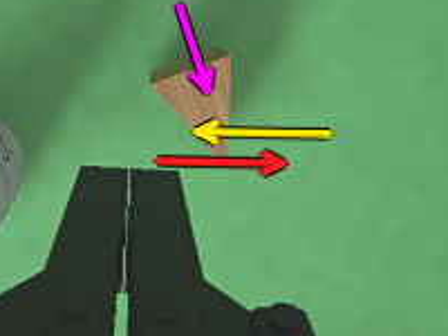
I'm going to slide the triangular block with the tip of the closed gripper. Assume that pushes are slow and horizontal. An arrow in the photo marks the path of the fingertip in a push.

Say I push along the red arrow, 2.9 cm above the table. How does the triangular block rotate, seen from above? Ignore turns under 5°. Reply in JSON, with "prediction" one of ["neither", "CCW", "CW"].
{"prediction": "CCW"}

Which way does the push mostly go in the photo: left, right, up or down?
right

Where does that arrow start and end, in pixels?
From (159, 161) to (282, 163)
